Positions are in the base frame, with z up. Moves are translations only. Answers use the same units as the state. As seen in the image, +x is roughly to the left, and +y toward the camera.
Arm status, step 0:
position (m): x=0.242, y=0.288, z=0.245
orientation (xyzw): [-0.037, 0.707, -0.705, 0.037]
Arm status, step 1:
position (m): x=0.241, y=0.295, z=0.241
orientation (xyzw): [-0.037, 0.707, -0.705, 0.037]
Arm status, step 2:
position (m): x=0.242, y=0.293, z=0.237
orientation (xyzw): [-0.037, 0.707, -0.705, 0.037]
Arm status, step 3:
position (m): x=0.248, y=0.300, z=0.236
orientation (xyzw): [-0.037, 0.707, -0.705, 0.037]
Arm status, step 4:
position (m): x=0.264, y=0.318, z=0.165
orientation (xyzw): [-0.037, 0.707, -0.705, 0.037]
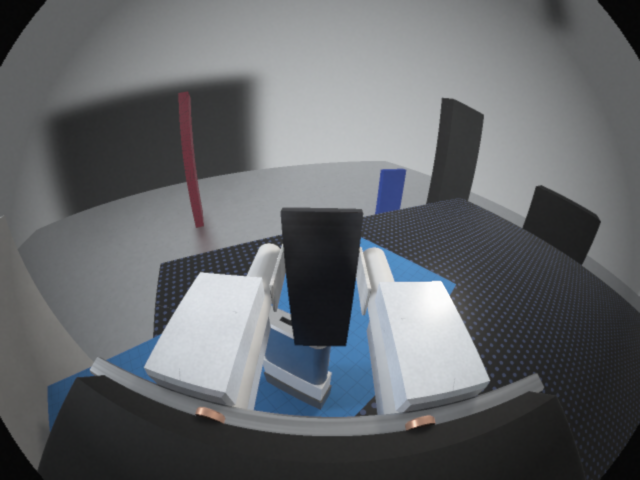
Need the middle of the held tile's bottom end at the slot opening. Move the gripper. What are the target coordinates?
x=0.278, y=0.306, z=0.163
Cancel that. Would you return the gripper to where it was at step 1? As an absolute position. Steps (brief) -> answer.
Now at x=0.264, y=0.318, z=0.165
Move by x=-0.023, y=-0.023, z=0.076
x: 0.264 - 0.023 = 0.241
y: 0.318 - 0.023 = 0.295
z: 0.165 + 0.076 = 0.241
=> x=0.241, y=0.295, z=0.241
